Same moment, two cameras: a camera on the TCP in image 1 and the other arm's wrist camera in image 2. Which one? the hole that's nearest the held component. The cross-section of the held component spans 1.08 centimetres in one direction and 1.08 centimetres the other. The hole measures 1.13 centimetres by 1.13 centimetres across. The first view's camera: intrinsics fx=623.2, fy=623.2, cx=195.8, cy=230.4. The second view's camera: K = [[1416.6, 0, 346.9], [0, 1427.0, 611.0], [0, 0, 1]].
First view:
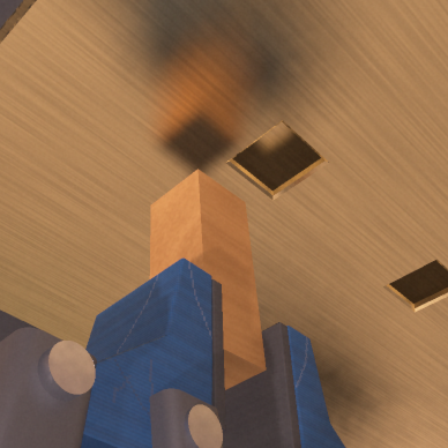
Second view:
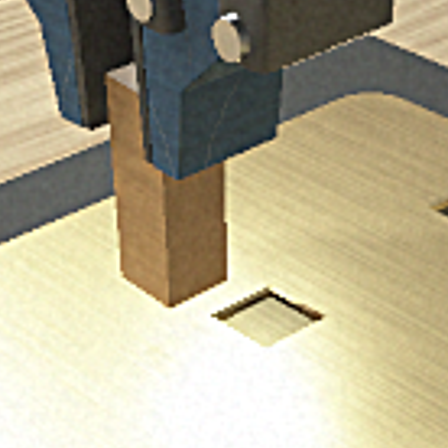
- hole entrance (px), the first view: (277, 162)
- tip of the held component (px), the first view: (198, 203)
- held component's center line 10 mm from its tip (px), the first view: (200, 251)
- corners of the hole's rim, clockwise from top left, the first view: (229, 162), (282, 123), (325, 162), (273, 197)
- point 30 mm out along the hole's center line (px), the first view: (296, 308)
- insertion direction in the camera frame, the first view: [0.00, -0.72, 0.69]
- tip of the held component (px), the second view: (174, 278)
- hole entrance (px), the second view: (268, 316)
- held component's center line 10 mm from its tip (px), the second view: (171, 217)
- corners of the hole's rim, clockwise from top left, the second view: (214, 315), (270, 287), (322, 316), (265, 346)
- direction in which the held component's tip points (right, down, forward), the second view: [-0.05, 0.69, 0.72]
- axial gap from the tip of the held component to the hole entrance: 0.0075 m
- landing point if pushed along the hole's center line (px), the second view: (178, 323)
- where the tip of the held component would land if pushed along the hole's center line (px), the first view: (198, 173)
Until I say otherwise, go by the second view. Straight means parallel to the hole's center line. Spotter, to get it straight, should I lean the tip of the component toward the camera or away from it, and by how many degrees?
Toward the camera, 2°
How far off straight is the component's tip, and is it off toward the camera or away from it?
2°, away from the camera
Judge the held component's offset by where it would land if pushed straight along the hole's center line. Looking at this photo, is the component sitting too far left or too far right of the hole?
It's sitting too far left.
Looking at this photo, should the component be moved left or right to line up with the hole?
It should be moved right.
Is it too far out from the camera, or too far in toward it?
Too far in toward the camera, 0.9 mm.
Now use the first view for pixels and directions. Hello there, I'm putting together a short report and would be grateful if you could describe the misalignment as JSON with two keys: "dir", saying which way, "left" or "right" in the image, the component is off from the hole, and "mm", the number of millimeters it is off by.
{"dir": "left", "mm": 13.4}
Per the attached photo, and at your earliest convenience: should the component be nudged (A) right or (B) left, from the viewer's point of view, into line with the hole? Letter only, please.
A
